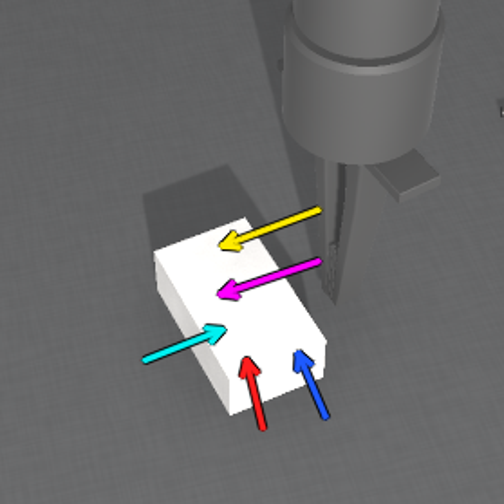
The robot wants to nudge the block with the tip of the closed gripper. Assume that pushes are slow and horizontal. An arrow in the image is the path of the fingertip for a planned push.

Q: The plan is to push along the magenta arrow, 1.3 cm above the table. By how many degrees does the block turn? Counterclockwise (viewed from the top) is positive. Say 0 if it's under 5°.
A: 26

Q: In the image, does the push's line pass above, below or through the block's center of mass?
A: Above it

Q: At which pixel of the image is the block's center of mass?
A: (237, 313)

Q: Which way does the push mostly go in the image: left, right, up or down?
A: left

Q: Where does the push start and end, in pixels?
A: From (318, 261) to (221, 294)
